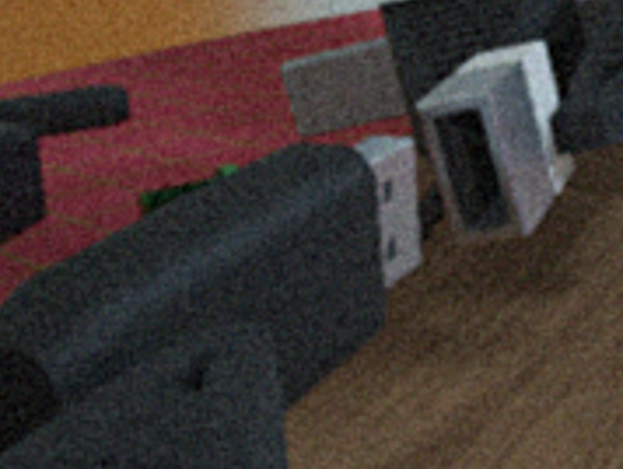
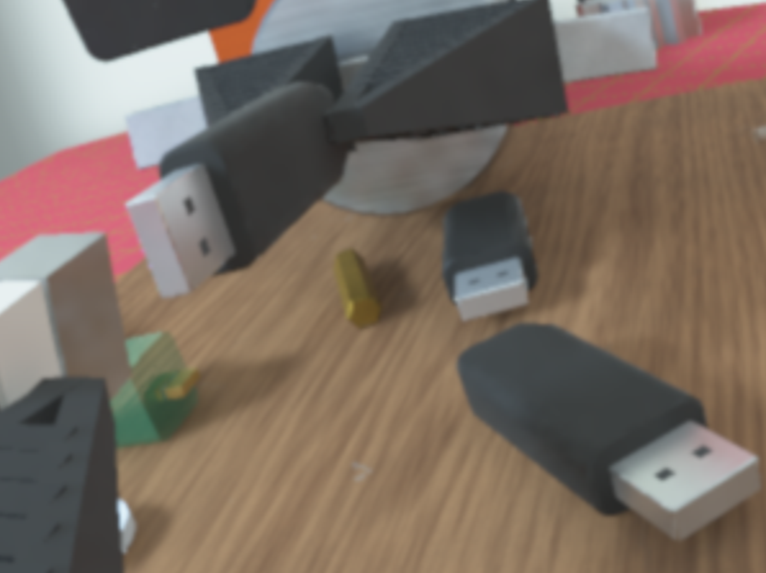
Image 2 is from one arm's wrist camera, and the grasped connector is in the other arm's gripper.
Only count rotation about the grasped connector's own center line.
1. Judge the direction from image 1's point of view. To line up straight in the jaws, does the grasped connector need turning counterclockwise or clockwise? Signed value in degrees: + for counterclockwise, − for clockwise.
+3.8
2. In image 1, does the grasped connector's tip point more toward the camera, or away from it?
Away
